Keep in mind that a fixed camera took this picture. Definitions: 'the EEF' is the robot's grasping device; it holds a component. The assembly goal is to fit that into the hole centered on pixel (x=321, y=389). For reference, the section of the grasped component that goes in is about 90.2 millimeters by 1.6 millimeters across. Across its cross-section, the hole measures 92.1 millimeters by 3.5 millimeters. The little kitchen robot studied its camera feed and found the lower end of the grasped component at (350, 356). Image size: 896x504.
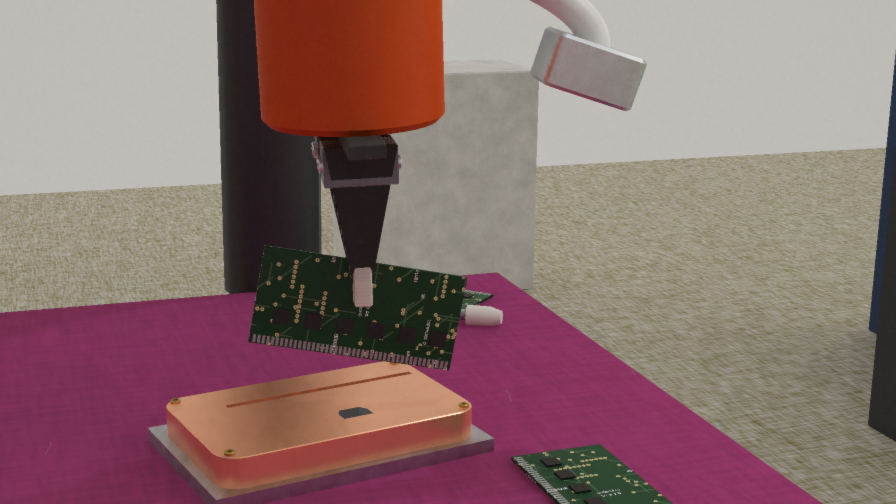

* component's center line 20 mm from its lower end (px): (358, 312)
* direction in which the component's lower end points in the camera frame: [-0.19, 0.97, 0.15]
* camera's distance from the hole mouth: 60.9 cm
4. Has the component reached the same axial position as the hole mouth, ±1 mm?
no
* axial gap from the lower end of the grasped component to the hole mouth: 21.2 mm
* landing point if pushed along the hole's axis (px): (350, 401)
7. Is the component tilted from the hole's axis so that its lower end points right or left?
left
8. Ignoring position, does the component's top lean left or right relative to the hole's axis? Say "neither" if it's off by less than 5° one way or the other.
right
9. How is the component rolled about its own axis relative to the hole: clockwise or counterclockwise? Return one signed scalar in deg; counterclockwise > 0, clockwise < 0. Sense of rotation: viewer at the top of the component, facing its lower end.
-21
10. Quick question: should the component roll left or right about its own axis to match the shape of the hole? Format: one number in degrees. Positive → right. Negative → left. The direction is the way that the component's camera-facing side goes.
21
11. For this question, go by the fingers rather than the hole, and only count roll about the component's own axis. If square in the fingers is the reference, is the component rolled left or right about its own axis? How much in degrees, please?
left, 1°
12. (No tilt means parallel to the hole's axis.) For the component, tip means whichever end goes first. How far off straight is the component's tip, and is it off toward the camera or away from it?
5°, toward the camera
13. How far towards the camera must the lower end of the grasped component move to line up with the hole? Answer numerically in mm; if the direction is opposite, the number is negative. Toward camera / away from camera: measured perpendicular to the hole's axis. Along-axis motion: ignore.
-16.3
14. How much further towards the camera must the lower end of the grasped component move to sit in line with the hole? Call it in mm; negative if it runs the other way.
-16.3
